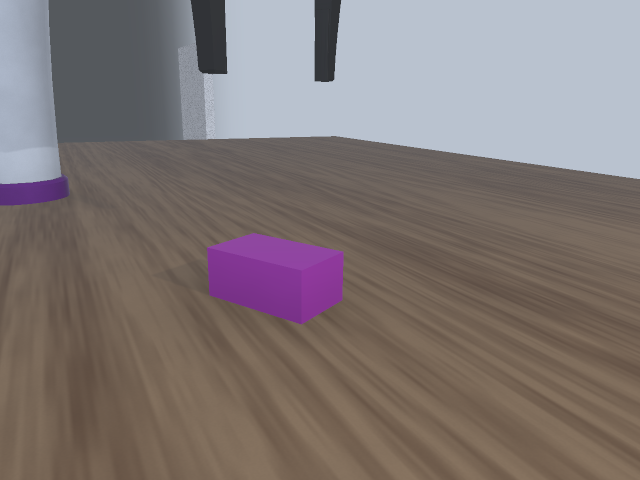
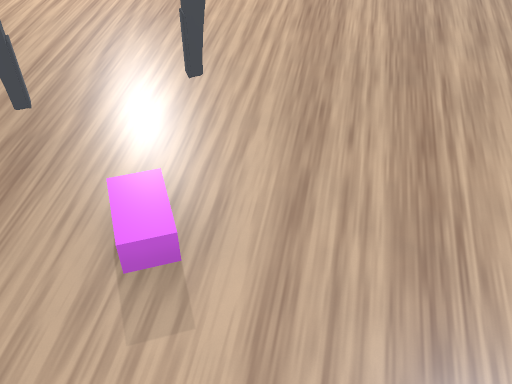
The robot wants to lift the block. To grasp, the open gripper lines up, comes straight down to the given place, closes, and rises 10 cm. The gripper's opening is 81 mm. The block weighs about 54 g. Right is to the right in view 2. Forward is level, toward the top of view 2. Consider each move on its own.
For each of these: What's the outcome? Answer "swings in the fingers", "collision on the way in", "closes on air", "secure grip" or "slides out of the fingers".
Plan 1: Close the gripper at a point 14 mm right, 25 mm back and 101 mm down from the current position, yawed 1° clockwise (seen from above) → secure grip
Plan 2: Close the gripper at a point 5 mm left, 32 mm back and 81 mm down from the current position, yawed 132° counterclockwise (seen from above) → closes on air
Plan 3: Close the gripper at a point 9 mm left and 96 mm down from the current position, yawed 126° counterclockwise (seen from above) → collision on the way in
